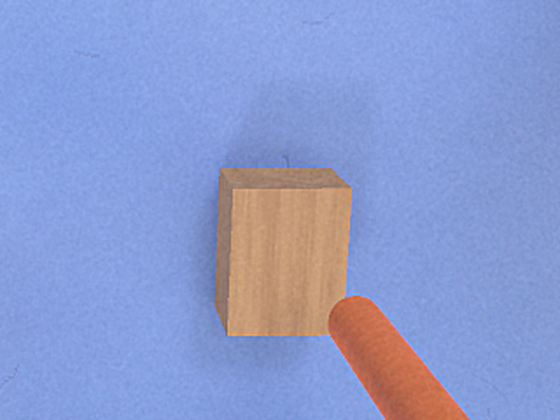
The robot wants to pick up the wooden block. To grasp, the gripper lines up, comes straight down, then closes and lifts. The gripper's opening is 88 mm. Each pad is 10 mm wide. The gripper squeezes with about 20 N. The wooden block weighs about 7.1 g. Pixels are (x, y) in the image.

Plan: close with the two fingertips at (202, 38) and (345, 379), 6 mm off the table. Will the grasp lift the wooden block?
Yes.
